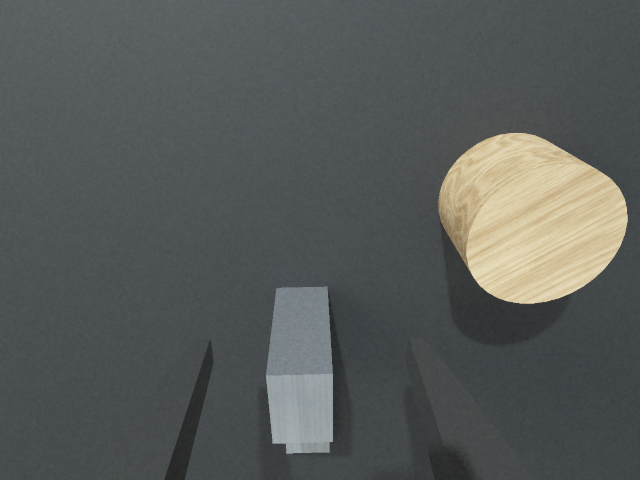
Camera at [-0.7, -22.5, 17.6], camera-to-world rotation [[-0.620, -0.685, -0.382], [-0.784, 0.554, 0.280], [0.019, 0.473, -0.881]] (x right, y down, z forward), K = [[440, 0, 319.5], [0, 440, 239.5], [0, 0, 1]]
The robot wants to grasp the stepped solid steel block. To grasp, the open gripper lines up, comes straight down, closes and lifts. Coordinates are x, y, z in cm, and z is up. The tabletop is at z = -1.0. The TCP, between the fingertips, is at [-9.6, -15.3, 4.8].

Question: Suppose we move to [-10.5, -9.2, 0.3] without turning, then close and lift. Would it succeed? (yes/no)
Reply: no
